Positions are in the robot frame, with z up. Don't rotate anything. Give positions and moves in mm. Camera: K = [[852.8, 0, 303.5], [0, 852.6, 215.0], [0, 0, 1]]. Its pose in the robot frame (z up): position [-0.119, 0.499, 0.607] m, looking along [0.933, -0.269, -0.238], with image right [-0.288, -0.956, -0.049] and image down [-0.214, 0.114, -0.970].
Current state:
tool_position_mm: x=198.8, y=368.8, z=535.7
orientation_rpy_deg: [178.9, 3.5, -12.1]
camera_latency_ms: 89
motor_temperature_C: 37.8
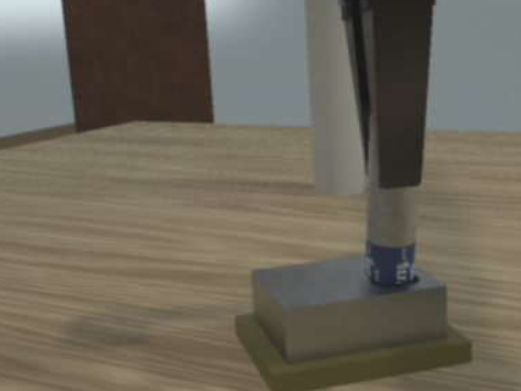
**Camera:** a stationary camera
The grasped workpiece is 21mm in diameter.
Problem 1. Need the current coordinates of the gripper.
x=198.8, y=368.8, z=535.7
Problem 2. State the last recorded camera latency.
89 ms
